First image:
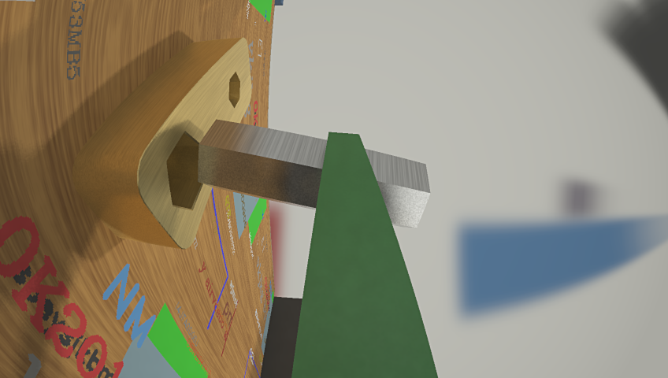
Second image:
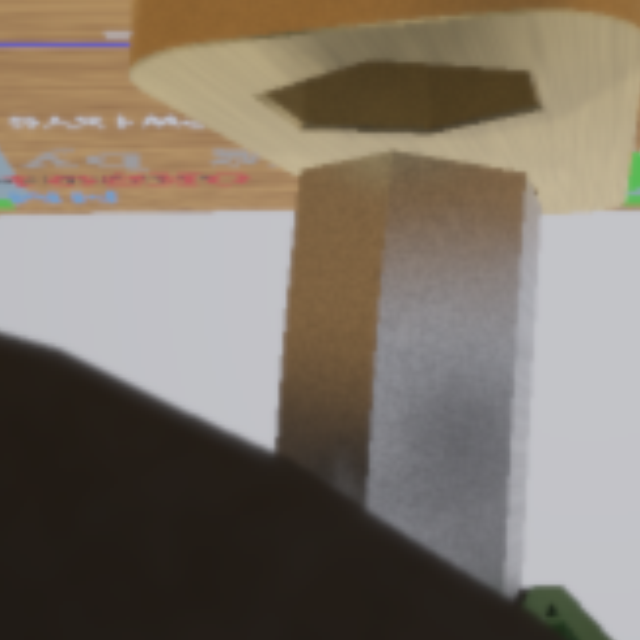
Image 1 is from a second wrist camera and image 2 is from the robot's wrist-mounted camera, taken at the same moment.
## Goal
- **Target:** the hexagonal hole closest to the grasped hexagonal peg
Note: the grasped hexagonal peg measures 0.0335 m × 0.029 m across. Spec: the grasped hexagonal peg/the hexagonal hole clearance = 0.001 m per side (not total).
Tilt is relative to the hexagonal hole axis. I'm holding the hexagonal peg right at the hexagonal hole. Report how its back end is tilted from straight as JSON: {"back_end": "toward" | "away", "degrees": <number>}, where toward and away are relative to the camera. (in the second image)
{"back_end": "toward", "degrees": 5}
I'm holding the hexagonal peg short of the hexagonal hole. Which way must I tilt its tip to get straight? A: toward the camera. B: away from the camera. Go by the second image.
A
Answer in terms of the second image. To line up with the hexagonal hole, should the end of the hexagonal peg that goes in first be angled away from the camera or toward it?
toward
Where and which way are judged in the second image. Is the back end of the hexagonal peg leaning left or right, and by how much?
Left, 7°
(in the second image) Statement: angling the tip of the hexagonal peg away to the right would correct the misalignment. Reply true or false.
false
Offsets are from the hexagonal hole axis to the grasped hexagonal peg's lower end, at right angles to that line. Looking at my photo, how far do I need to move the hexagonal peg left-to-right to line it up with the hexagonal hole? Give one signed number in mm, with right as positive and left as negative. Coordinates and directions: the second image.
-2.2 mm
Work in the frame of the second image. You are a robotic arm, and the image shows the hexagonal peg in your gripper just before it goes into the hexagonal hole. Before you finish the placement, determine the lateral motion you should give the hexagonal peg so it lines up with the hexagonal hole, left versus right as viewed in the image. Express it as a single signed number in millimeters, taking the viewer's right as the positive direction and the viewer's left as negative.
-2.2 mm
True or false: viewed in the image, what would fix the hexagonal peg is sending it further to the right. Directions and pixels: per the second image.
False
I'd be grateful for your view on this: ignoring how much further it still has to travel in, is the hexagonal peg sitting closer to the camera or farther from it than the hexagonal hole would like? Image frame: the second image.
farther
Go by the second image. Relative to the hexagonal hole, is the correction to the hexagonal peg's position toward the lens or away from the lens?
Toward the lens
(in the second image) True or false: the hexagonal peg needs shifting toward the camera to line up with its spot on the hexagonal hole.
True
